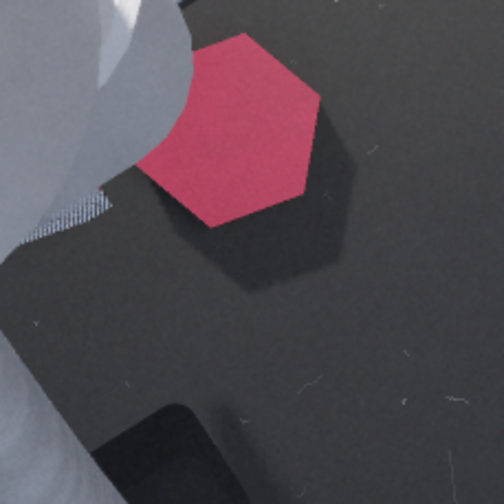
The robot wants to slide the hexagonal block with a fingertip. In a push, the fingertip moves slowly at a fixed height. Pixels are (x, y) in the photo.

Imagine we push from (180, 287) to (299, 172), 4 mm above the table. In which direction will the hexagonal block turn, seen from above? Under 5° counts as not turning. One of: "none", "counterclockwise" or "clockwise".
counterclockwise
